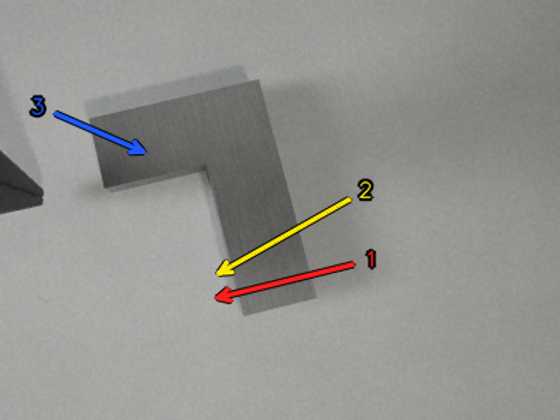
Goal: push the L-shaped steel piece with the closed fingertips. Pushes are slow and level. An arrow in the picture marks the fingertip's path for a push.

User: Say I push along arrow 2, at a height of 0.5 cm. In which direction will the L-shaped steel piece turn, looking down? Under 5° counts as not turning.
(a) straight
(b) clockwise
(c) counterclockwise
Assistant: b
